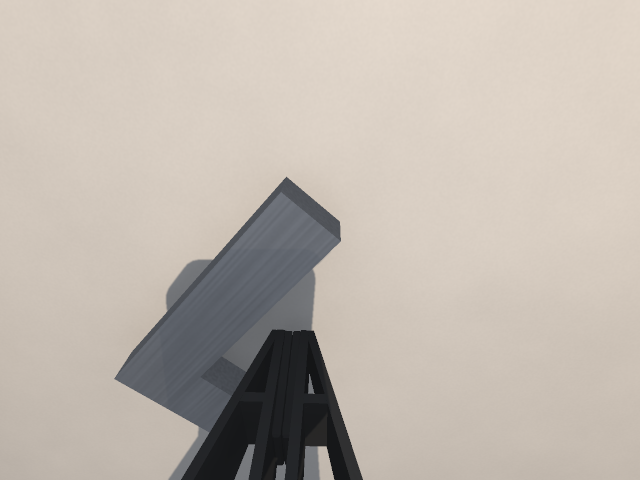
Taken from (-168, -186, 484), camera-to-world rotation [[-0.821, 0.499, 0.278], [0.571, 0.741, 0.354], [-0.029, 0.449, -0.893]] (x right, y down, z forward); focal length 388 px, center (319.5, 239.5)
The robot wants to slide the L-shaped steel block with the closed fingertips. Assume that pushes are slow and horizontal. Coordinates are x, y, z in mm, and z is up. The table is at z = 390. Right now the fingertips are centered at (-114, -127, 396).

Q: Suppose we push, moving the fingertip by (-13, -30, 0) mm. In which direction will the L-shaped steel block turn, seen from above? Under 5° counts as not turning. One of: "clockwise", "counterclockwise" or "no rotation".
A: counterclockwise

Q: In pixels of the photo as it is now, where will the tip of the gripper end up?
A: (263, 248)
